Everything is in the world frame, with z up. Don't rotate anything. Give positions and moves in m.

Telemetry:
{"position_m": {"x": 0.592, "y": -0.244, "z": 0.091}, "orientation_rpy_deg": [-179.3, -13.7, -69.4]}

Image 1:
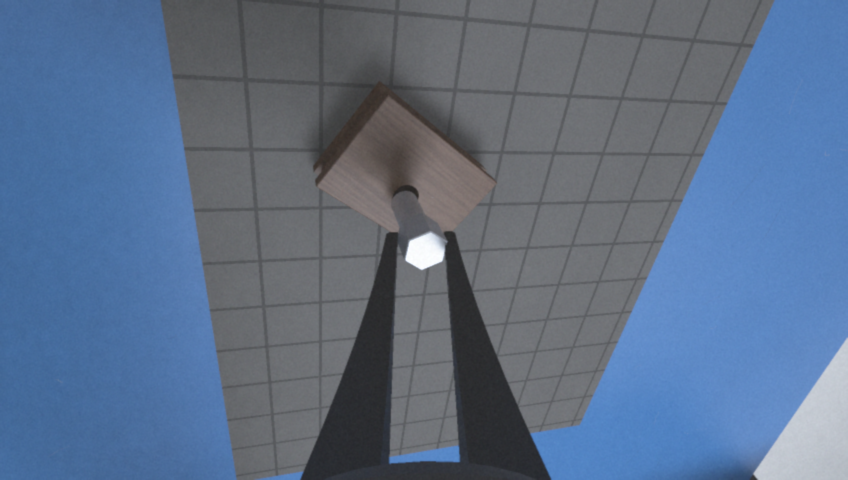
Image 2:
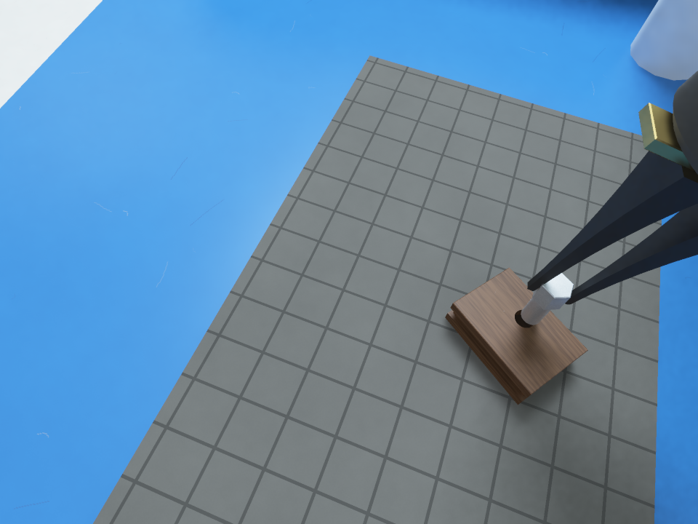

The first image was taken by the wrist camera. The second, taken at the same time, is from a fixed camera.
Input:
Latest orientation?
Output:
[-179.3, -13.7, -69.4]
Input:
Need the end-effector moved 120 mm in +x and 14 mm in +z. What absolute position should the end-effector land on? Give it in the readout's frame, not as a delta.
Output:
{"x": 0.712, "y": -0.244, "z": 0.105}
